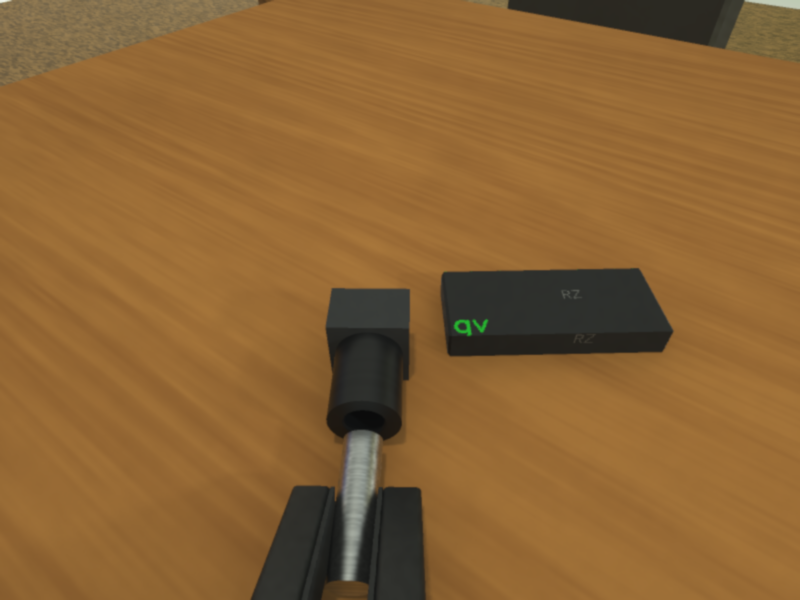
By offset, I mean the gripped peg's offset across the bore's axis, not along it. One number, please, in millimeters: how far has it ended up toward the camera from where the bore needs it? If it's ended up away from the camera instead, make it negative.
-3.5 mm
